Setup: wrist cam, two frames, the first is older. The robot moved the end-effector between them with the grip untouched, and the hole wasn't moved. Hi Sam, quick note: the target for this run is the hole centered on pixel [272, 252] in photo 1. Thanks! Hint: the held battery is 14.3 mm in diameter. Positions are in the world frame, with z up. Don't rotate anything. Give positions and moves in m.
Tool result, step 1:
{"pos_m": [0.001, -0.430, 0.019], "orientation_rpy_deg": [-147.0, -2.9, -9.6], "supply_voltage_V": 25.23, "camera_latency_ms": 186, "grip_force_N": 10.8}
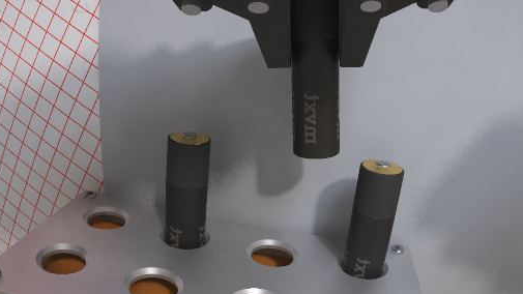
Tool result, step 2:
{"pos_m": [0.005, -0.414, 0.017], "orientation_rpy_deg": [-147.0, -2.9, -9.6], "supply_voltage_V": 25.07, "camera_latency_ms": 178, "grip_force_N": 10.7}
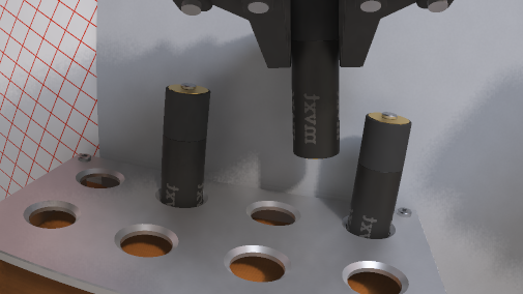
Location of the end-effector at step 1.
[0.001, -0.430, 0.019]
